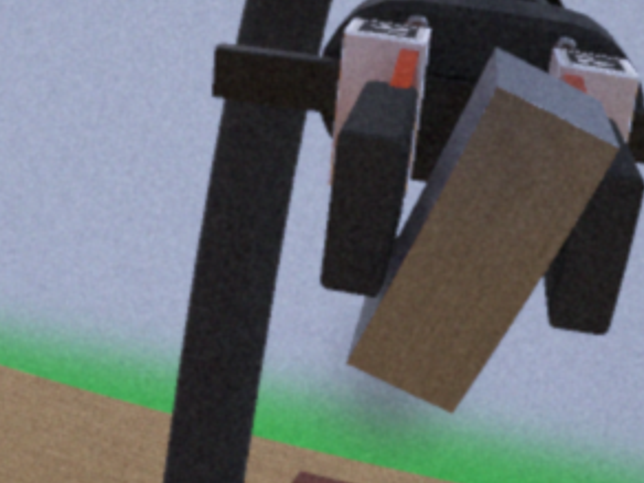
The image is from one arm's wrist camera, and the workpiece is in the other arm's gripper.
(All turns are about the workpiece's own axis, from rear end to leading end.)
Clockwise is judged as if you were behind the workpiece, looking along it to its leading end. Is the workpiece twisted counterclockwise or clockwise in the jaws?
Counterclockwise
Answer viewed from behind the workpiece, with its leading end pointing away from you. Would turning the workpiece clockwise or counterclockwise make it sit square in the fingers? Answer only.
Clockwise
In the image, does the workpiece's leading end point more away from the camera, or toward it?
Toward
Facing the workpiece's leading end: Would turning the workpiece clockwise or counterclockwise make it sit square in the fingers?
Counterclockwise
